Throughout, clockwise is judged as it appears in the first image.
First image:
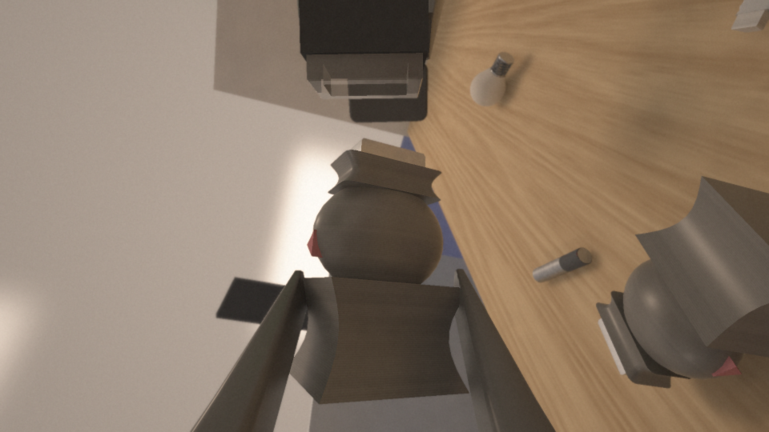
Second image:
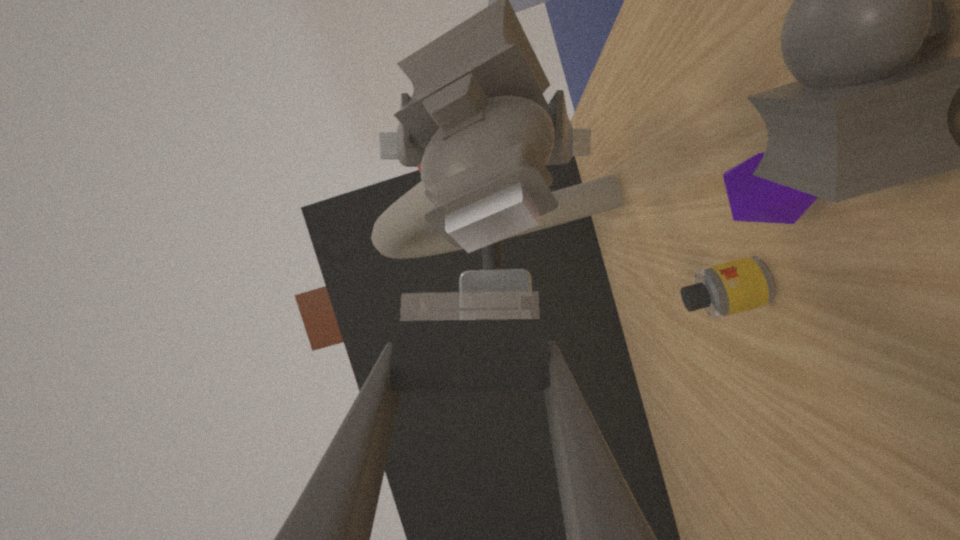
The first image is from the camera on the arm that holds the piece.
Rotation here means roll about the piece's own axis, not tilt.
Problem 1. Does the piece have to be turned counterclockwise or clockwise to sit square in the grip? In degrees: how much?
Counterclockwise, 28°
